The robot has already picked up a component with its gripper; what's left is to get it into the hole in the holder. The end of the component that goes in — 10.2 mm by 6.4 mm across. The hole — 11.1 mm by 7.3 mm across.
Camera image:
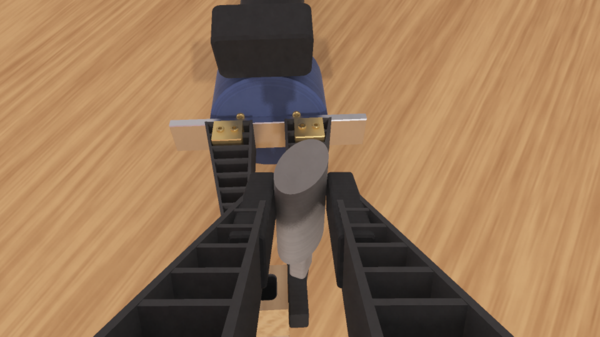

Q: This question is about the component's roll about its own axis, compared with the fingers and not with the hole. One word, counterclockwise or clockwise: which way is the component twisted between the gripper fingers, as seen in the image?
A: clockwise
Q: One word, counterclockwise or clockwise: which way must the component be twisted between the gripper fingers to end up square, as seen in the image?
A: counterclockwise
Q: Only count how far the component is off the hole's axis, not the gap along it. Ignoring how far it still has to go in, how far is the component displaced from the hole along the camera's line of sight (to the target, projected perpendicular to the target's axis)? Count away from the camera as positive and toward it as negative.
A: +2 mm
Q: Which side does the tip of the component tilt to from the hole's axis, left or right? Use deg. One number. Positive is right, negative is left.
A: -1
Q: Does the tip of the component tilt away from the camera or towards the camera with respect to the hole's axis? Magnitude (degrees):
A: 0°
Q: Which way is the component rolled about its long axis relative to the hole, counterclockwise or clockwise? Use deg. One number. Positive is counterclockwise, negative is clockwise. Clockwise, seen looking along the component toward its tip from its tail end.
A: -23
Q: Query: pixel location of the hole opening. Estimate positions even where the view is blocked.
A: x=266, y=286
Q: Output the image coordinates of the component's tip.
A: x=300, y=267
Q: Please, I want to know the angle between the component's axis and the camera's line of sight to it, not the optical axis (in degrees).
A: 35°
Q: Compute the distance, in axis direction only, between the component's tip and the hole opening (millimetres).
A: 8 mm
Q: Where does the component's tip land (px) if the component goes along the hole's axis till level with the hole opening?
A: x=301, y=278
